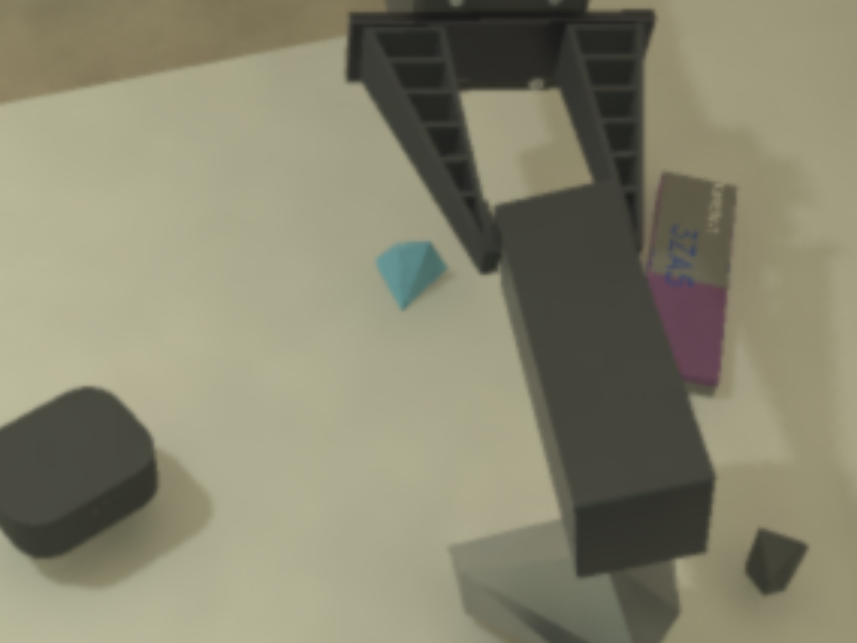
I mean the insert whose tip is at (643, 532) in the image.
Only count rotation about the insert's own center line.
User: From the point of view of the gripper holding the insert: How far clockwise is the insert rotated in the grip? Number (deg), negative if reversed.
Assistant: 14
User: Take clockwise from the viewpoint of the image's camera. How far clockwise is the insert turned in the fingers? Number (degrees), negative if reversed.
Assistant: -14
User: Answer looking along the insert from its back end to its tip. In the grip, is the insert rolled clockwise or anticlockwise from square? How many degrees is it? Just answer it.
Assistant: clockwise, 14 degrees
